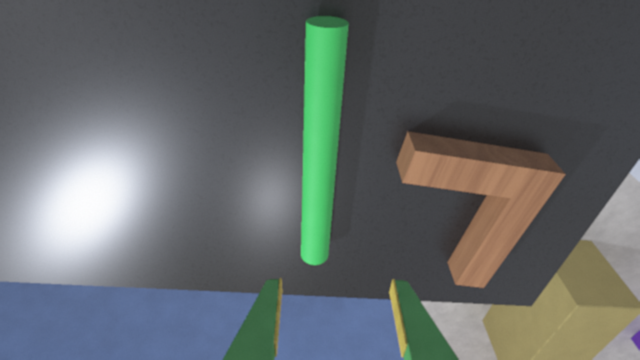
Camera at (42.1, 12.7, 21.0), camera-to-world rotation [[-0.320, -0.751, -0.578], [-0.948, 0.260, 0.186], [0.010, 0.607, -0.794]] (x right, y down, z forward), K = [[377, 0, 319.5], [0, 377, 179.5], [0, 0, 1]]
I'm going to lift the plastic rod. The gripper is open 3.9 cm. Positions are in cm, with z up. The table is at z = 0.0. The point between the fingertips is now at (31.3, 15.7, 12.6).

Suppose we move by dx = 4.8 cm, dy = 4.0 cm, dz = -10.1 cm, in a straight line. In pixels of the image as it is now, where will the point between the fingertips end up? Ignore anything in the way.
(226, 84)

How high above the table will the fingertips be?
2.5 cm

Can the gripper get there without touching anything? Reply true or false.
true

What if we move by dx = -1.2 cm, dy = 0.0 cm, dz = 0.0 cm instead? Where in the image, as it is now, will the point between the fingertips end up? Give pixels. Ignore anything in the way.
(346, 303)

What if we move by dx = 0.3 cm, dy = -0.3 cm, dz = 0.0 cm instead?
(342, 278)

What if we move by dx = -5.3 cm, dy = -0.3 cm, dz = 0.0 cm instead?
(378, 354)
